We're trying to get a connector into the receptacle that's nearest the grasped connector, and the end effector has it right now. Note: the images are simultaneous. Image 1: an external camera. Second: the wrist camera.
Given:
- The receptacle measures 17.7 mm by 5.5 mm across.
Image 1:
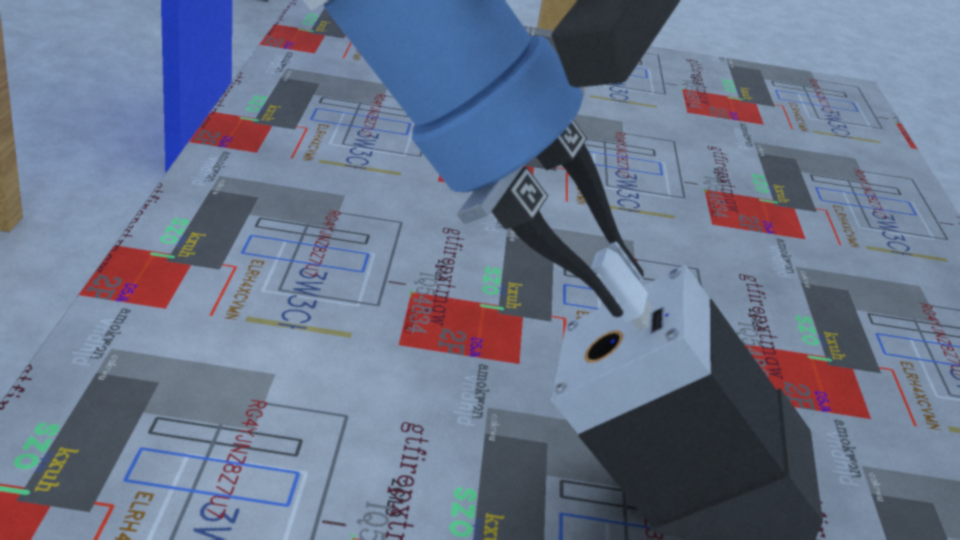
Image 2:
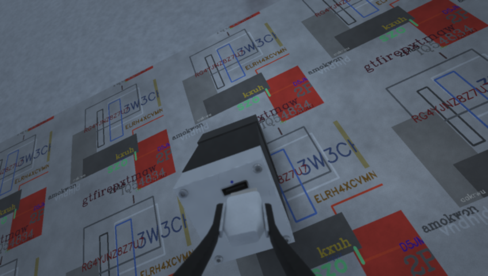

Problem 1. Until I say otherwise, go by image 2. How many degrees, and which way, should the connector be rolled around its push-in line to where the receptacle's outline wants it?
5.4° counterclockwise.

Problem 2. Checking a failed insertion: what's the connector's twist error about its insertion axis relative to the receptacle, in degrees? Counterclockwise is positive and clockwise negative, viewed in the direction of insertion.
-5.4°

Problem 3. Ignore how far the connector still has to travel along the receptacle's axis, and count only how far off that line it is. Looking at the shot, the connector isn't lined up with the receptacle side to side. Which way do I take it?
Left

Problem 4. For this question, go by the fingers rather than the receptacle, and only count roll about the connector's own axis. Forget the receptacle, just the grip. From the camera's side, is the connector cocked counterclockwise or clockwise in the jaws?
counterclockwise

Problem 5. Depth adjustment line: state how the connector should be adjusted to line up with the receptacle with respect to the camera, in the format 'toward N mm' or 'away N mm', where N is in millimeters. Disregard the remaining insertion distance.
away 0.9 mm

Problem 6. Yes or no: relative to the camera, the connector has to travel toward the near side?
No
